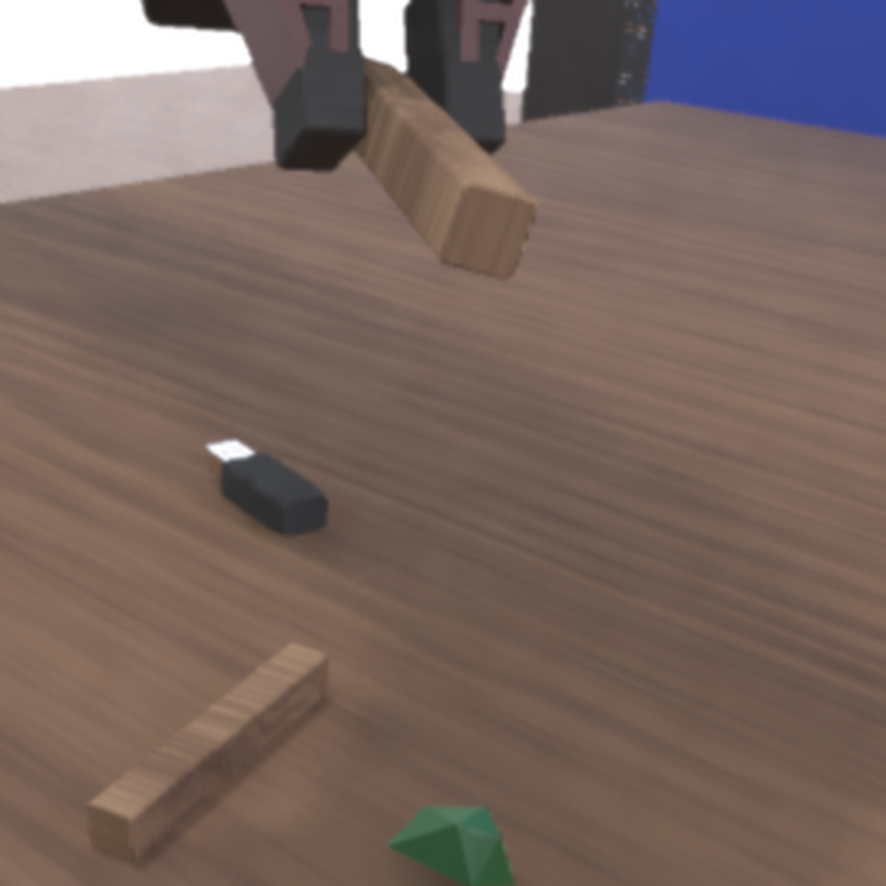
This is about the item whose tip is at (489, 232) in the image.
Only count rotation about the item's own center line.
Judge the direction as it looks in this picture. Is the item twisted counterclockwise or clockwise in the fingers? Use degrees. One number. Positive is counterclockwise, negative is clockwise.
-10
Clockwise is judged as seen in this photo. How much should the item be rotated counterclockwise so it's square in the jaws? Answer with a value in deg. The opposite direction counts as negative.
10
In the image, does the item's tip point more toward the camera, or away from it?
toward
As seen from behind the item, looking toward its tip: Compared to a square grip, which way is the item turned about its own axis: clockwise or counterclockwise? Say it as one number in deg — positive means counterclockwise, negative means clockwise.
10
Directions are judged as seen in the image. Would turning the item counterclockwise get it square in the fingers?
yes
